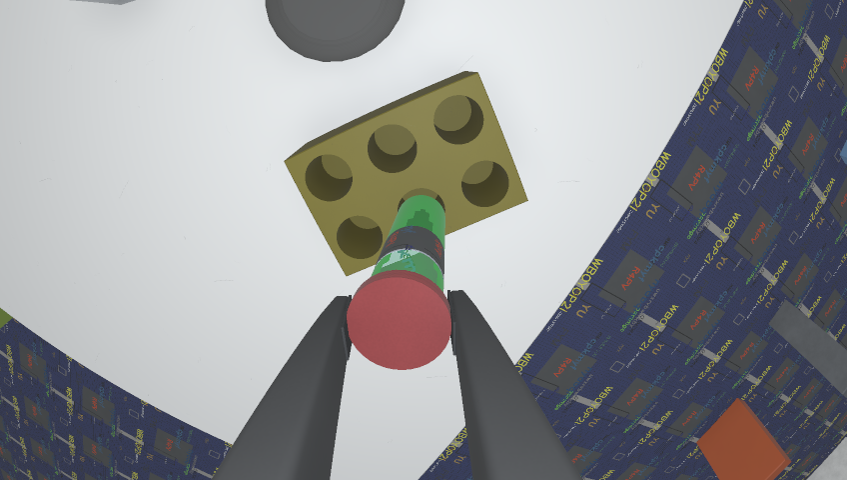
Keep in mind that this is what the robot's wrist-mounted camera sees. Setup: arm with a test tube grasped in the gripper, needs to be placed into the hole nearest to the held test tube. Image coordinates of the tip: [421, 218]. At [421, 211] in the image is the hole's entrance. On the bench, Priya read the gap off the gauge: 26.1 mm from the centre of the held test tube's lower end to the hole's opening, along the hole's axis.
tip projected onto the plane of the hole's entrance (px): [420, 204]
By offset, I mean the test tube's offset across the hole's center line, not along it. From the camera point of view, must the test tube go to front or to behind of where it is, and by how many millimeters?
To behind, 5 mm
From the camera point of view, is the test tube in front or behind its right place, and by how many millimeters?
In front, 5 mm
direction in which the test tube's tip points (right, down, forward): [0.05, -0.31, 0.95]
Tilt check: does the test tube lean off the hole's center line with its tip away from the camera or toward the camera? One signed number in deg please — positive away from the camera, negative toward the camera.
4
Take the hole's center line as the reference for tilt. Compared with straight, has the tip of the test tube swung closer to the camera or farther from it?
farther
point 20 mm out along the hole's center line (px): [422, 221]
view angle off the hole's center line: 18°
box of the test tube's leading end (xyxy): [400, 197, 443, 238]
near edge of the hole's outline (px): [419, 188]
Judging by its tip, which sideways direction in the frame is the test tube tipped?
Right
